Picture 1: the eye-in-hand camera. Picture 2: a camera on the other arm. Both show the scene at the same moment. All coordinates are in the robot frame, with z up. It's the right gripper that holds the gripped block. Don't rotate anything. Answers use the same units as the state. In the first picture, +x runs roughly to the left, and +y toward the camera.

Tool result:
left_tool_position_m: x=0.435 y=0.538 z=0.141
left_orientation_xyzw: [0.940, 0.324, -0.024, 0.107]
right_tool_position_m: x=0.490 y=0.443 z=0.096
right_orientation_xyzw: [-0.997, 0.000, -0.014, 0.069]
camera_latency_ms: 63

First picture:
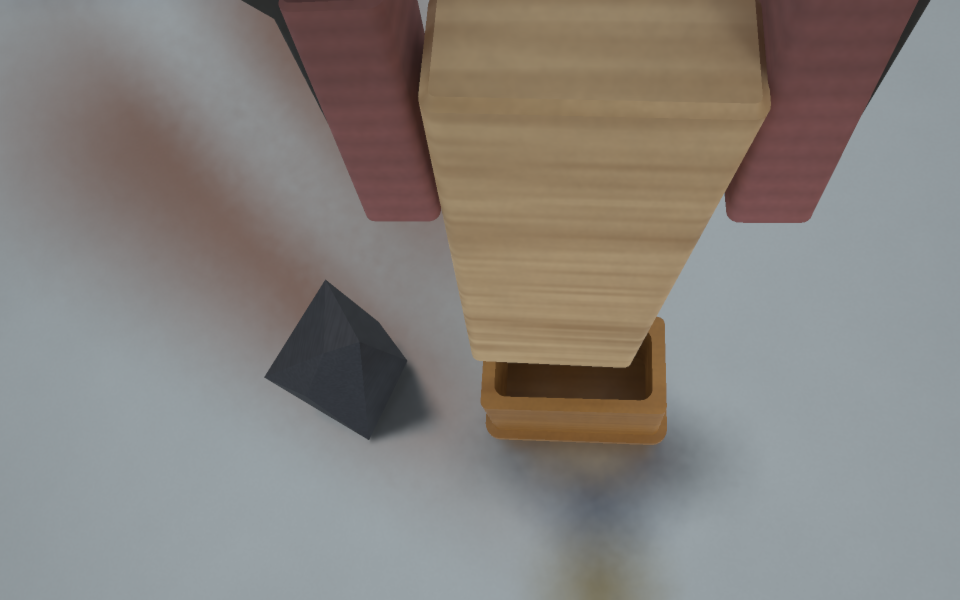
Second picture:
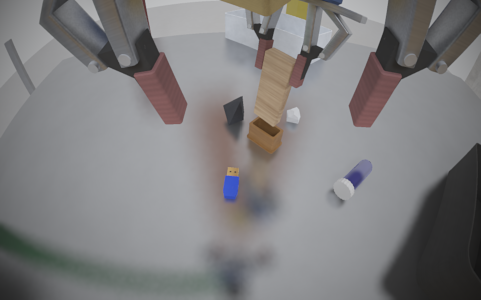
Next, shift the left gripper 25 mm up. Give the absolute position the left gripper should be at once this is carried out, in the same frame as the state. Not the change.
x=0.435 y=0.538 z=0.166

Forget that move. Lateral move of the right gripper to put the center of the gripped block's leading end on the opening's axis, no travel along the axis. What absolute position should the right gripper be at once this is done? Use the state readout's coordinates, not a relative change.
x=0.486 y=0.446 z=0.096
